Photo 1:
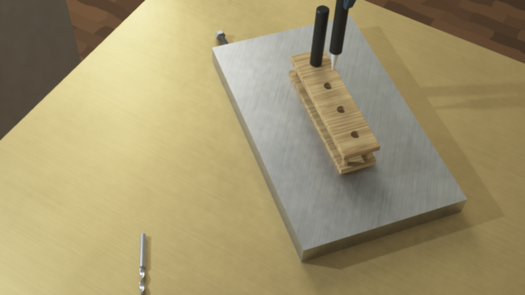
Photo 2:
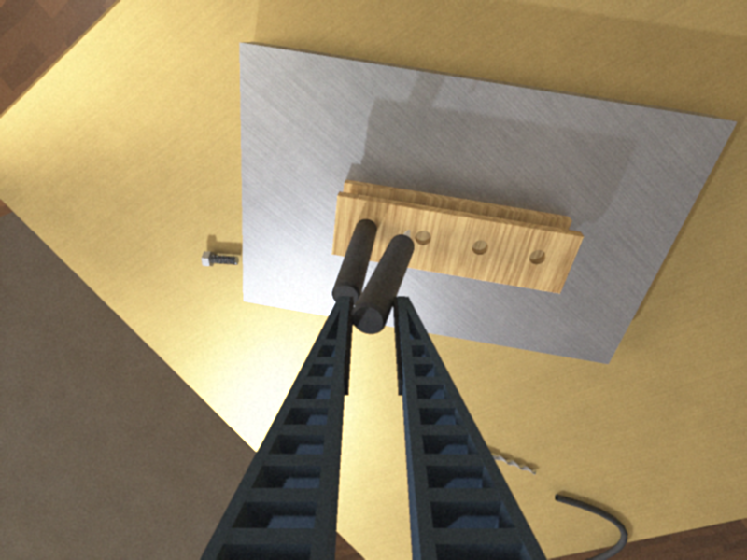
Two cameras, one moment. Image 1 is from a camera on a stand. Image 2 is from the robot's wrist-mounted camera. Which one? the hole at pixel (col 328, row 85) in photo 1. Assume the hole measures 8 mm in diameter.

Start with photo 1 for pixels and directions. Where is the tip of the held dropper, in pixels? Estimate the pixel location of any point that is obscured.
(332,70)
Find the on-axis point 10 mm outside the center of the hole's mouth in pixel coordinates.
(329,78)
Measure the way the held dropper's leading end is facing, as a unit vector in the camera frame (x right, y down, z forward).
[-0.05, 0.70, 0.71]
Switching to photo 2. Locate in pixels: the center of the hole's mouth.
(423,238)
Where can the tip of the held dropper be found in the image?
(409,231)
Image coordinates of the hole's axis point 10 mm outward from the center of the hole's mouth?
(423,246)
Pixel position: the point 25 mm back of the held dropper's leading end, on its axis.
(400,249)
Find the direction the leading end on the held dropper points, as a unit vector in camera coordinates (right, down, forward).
[0.22, -0.41, 0.88]
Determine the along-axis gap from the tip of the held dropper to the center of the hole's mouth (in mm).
9.8
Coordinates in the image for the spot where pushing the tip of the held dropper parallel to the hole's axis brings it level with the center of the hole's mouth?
(409,223)
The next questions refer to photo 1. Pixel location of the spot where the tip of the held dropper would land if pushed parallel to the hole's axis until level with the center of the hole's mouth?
(331,77)
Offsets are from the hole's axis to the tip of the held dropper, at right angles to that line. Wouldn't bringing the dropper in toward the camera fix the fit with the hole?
Yes
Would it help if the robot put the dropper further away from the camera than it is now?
No
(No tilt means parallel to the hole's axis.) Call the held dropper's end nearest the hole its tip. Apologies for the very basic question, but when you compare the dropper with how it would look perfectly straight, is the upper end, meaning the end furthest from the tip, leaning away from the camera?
Yes
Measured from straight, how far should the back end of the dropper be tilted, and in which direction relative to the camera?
7.8°, toward the camera
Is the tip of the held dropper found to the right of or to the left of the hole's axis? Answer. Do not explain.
Right
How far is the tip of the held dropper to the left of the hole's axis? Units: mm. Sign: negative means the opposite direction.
-1.7
